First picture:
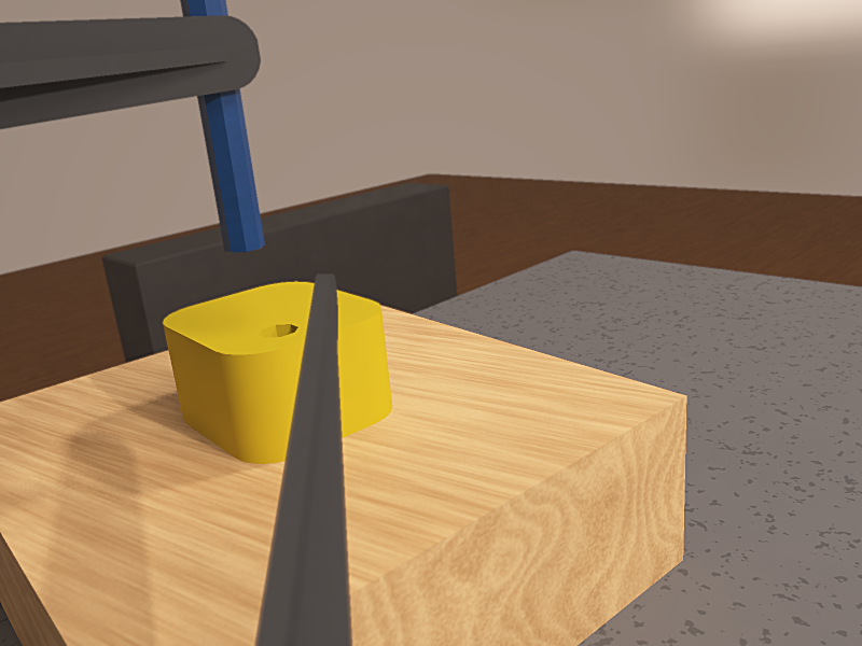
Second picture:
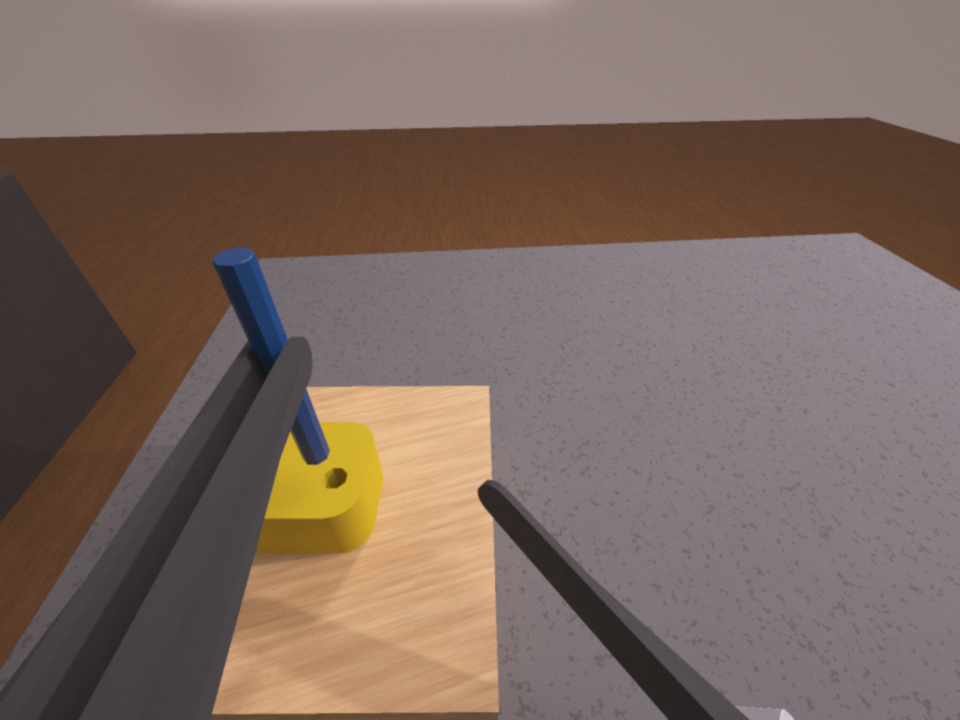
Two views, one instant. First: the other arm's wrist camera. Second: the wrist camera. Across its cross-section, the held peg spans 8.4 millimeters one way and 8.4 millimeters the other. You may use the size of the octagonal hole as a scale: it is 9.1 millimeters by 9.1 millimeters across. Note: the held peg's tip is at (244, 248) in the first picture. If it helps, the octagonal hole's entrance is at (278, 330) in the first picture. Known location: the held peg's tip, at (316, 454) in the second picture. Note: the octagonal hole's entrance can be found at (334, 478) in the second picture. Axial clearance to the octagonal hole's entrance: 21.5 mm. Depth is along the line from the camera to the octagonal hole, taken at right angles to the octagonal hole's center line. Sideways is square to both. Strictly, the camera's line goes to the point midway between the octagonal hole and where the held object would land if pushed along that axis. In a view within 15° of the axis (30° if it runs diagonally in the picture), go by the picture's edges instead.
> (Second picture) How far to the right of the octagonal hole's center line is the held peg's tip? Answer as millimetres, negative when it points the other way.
-2.7
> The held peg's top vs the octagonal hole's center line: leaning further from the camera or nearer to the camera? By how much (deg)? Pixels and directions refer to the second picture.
0°
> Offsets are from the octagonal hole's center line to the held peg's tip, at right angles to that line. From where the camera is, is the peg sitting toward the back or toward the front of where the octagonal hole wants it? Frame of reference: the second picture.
front
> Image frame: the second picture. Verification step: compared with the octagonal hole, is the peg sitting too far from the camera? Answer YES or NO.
NO
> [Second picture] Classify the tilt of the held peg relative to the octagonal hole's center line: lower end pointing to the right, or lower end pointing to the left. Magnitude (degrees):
0°
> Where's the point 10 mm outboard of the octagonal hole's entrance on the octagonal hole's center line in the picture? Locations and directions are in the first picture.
(271, 291)
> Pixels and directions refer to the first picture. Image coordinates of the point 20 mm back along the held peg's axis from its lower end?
(230, 160)
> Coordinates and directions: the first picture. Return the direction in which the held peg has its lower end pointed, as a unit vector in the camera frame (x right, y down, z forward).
[0.09, 0.94, 0.32]
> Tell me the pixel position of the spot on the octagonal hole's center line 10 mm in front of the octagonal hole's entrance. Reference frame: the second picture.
(328, 462)
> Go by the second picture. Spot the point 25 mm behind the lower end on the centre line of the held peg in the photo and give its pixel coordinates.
(295, 405)
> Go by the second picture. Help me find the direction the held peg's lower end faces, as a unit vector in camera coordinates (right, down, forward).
[0.00, 0.75, 0.66]
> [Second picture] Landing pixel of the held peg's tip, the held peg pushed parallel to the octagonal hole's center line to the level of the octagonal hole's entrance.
(331, 489)
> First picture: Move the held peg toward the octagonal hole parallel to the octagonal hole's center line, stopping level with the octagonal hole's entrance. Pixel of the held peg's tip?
(259, 336)
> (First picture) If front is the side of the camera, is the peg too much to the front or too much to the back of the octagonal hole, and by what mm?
Too much to the front, 2.1 mm.
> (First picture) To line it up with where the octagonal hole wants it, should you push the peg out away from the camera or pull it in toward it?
Push out
